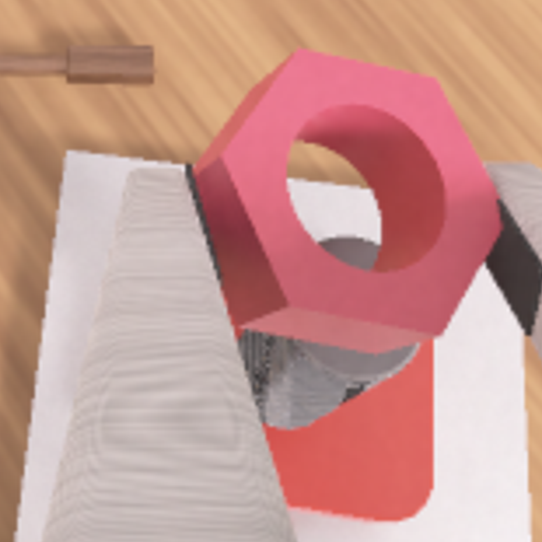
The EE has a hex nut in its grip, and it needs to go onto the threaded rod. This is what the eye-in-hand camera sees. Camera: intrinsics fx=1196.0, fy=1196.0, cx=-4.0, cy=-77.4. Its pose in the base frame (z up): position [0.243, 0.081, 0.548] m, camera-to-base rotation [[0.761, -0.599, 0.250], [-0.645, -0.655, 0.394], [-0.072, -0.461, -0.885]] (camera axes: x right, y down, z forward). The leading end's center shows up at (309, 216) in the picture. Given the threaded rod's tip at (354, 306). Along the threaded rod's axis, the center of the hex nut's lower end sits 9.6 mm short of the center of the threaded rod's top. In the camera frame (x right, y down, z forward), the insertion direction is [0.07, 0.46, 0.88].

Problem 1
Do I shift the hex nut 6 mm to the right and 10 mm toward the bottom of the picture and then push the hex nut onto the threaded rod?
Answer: No. Swing the hex nut's tail end 15° to the left, pivoting on its leading end. Then make that move, and push it straight on.
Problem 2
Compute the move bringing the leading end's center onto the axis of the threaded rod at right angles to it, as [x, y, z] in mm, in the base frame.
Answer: [-1.5, -11.7, 0.0]
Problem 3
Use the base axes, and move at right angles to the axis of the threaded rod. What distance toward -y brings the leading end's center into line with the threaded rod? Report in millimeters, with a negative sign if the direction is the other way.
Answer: +12
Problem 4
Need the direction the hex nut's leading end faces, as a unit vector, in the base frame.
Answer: [-0.18, 0.18, -0.97]
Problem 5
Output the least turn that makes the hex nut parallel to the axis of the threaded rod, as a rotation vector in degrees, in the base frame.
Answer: [-10, -11, 0]
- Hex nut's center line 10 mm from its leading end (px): (341, 199)
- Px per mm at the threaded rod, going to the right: 7.5
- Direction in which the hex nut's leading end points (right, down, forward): [-0.18, 0.44, 0.88]
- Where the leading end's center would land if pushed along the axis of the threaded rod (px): (298, 233)
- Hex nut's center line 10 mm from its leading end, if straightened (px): (321, 197)
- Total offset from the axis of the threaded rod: 12 mm
